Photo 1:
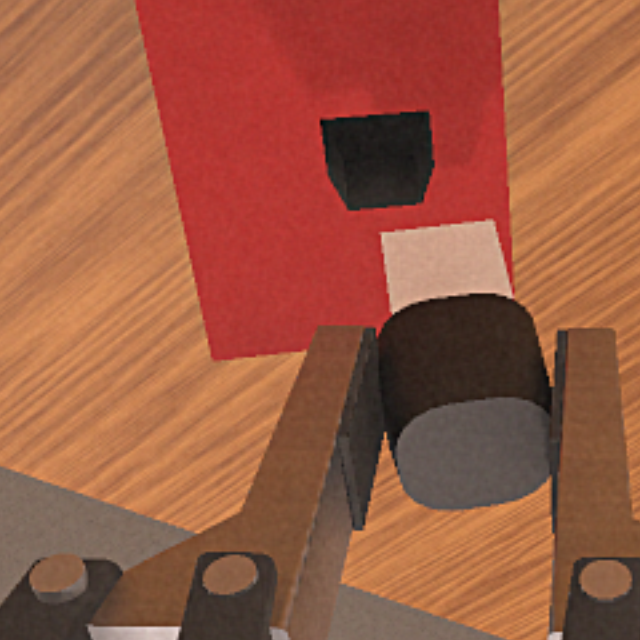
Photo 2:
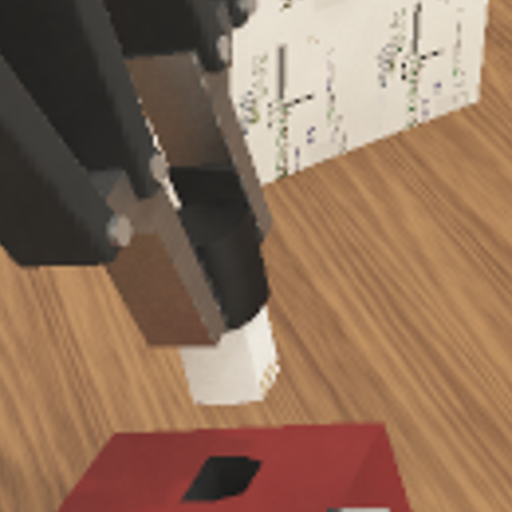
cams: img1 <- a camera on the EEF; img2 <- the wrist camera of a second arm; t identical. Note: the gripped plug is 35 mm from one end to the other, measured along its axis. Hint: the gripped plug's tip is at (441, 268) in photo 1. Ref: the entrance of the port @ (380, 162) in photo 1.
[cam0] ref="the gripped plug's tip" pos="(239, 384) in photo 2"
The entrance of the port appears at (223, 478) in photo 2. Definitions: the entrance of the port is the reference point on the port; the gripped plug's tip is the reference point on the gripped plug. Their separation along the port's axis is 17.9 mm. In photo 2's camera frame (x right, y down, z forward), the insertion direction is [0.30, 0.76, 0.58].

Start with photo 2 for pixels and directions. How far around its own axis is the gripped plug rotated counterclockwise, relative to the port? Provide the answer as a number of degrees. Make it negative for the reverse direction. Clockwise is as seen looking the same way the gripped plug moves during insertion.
+1
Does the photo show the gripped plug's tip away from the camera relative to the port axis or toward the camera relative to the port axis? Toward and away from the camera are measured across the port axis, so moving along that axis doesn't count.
away
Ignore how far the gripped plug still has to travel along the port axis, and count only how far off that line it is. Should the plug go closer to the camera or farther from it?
Closer
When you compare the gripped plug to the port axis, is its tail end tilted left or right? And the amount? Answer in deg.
right, 6°
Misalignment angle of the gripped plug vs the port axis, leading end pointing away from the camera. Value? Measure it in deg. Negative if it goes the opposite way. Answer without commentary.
+4
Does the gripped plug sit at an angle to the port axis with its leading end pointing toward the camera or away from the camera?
away
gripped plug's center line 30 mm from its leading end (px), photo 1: (471, 424)
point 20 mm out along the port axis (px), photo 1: (390, 229)
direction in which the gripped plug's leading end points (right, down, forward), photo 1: [-0.22, -0.64, 0.73]
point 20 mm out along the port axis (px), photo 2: (190, 395)
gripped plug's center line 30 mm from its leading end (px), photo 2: (205, 247)
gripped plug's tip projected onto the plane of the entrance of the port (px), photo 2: (267, 459)
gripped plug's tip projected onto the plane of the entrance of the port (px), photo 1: (428, 206)
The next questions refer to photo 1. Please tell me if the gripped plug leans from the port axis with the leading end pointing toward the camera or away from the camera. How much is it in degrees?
toward, 7°
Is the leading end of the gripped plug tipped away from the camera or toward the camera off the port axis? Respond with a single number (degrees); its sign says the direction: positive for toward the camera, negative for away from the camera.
+7
